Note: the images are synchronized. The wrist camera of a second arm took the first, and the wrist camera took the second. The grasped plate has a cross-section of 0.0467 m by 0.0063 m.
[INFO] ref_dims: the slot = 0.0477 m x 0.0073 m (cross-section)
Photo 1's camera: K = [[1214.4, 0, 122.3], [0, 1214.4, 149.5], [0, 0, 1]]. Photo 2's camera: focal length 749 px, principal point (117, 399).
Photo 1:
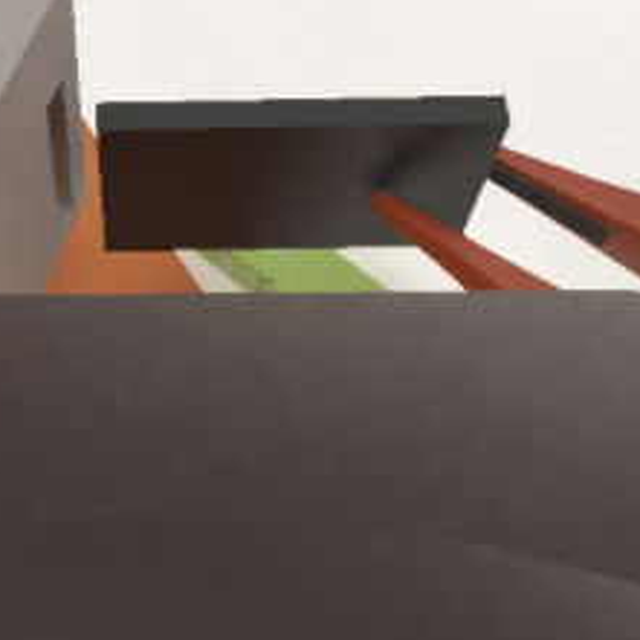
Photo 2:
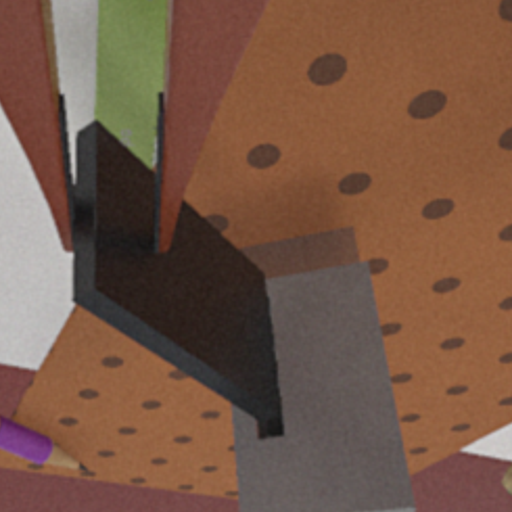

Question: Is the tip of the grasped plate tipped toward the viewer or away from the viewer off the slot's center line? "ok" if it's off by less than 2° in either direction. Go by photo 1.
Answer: Toward
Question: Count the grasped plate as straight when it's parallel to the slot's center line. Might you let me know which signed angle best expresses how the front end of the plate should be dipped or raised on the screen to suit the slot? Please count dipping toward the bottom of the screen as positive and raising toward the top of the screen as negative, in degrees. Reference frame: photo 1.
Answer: -19°
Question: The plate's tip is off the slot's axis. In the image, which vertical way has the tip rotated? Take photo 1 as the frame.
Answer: Down
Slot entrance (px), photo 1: (62, 162)
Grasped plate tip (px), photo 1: (100, 182)
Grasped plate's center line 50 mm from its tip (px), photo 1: (349, 178)
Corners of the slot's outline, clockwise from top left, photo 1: (62, 78), (74, 208), (61, 234), (47, 108)
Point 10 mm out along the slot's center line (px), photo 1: (107, 177)
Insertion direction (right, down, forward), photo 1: [-0.93, -0.30, 0.21]
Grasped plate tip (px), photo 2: (263, 345)
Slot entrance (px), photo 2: (263, 363)
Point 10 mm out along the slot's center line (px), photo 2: (258, 346)
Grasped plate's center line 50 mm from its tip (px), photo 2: (157, 262)
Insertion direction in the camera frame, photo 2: [0.31, 0.44, 0.85]
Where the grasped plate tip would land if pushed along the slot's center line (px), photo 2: (267, 360)
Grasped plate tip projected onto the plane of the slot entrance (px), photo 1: (60, 169)
